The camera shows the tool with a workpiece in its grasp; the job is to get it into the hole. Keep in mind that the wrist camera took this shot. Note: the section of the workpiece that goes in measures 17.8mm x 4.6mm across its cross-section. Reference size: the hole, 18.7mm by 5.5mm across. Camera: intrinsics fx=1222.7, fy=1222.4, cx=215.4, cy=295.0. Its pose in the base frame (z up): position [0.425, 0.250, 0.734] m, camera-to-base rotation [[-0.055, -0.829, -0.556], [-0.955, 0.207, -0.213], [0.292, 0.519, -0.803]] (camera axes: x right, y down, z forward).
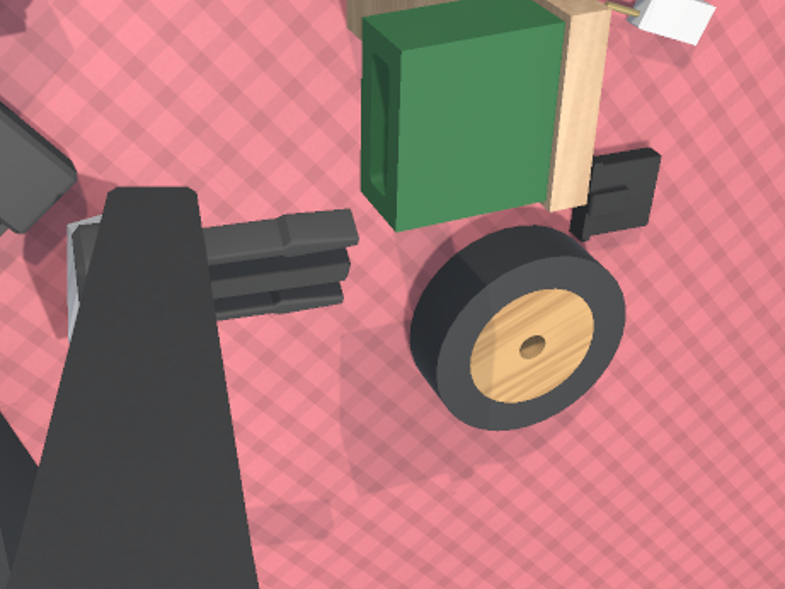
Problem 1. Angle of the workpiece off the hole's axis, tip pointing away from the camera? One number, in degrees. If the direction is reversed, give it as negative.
-5
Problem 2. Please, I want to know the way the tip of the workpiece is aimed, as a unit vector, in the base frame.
[-0.01, -0.99, 0.11]
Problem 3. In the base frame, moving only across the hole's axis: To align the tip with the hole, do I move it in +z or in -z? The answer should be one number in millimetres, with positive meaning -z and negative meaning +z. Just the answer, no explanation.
8.2
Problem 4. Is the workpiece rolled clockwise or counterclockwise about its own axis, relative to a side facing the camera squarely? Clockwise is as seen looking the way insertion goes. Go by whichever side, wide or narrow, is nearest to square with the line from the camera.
Counterclockwise
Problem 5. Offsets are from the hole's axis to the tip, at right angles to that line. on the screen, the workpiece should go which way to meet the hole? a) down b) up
b
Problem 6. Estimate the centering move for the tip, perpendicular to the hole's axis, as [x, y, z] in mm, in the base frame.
[13.4, 0.0, -8.2]
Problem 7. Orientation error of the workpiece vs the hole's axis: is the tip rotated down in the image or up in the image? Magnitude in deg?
4° down
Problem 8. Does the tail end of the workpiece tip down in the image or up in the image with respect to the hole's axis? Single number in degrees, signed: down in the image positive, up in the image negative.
-4
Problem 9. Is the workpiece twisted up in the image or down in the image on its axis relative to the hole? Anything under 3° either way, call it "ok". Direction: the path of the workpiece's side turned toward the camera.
Down
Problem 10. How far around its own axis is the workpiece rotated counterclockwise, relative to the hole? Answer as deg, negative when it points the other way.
-26
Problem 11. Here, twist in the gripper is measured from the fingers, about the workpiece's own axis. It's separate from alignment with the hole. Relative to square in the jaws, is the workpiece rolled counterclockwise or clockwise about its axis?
Clockwise
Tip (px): (346, 257)
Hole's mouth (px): (379, 126)
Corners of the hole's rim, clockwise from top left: (371, 50), (389, 66), (386, 199), (369, 180)
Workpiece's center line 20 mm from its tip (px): (192, 278)
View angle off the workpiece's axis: 76°
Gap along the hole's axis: 7.8 mm
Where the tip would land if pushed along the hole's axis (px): (402, 245)
